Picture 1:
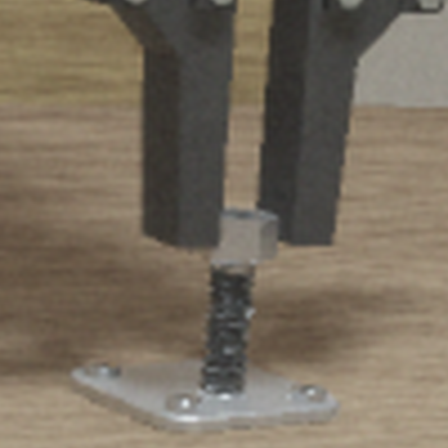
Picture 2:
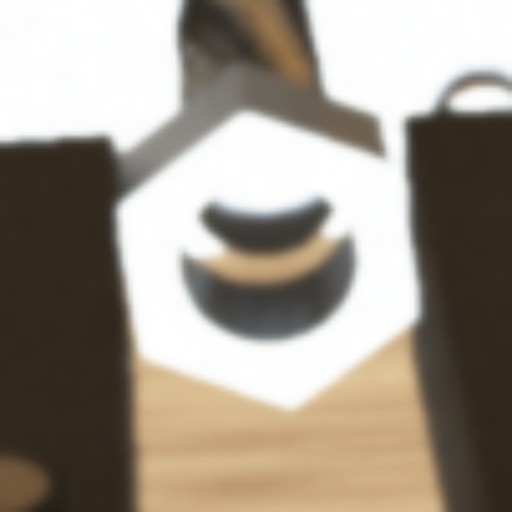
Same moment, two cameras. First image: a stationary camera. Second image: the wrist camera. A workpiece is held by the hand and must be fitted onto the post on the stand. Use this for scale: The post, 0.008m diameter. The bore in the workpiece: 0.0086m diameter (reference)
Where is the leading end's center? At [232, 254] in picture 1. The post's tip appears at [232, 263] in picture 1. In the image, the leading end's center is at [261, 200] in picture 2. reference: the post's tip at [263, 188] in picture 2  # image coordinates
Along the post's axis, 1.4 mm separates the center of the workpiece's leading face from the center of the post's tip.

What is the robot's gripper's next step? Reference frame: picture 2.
It's lined up and straight, so push it straight on.
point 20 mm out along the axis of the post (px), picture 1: [242, 141]
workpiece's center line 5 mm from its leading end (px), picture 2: [266, 245]
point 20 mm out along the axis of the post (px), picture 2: [287, 379]
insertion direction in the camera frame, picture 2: [0.01, -0.25, 0.97]
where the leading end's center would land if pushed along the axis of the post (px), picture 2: [259, 188]
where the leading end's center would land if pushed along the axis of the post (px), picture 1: [231, 263]
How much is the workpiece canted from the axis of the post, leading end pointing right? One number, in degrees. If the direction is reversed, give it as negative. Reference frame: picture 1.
0
